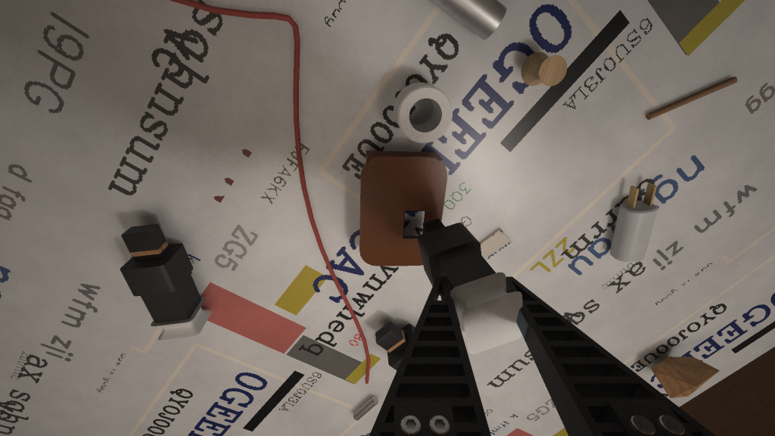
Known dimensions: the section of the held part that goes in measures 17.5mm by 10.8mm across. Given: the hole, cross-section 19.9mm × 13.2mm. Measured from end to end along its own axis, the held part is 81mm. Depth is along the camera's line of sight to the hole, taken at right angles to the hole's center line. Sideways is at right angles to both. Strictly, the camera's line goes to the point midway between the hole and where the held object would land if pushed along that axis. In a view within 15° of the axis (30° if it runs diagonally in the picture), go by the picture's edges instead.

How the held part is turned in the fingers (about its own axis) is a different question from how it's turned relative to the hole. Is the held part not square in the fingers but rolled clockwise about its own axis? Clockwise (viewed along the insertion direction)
no
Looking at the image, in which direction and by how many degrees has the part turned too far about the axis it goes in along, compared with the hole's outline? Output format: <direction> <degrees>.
counterclockwise 16.6
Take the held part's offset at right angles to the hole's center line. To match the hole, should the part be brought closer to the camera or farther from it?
Closer
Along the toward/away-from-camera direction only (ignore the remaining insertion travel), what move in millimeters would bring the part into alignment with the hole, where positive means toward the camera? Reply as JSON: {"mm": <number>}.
{"mm": 4.5}
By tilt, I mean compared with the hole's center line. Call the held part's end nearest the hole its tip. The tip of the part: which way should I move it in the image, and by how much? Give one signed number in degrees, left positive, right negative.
-6.2°
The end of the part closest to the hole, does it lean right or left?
It leans left.
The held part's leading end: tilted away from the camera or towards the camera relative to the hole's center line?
towards
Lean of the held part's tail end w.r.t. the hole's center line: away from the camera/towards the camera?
away
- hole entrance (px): (414, 224)
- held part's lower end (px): (432, 231)
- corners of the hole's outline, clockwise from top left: (405, 211), (425, 211), (422, 238), (403, 238)
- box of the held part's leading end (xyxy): [422, 218, 441, 244]
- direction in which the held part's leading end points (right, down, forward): [-0.21, -0.45, 0.87]
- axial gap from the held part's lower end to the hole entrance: 8.9 mm
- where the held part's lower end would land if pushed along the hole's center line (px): (429, 225)
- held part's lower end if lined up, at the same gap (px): (416, 231)
